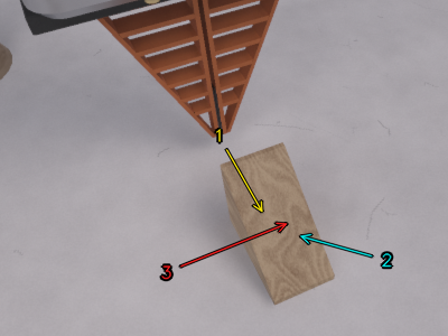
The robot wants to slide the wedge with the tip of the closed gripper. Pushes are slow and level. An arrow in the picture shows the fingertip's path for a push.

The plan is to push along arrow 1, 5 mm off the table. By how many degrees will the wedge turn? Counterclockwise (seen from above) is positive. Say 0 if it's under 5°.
0
